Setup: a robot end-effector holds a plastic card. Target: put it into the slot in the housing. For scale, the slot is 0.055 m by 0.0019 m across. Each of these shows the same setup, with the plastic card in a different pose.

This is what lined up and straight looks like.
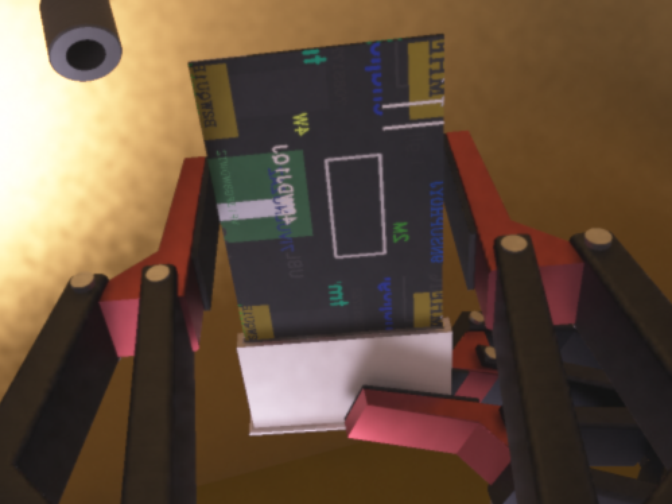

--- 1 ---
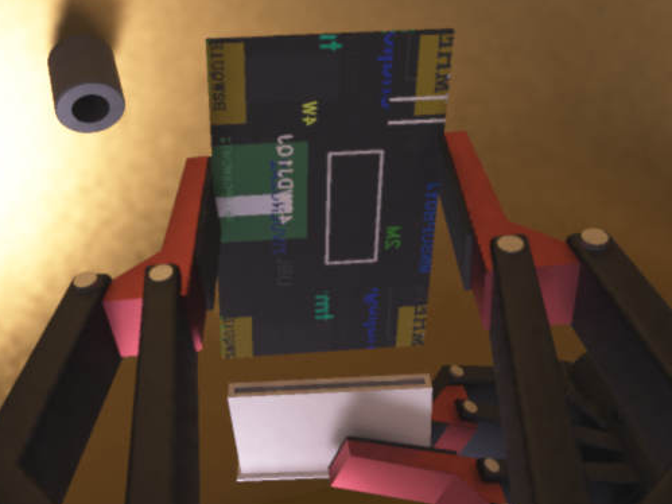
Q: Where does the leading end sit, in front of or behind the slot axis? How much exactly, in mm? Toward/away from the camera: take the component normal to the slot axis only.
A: 8 mm in front

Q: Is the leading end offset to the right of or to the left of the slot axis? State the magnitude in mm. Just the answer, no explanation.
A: 1 mm left

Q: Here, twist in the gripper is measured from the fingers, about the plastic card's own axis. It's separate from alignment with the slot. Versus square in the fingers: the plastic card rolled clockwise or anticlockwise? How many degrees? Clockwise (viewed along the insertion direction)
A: 7° anticlockwise

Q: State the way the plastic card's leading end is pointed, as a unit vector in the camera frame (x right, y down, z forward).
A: [0.02, 0.89, 0.46]
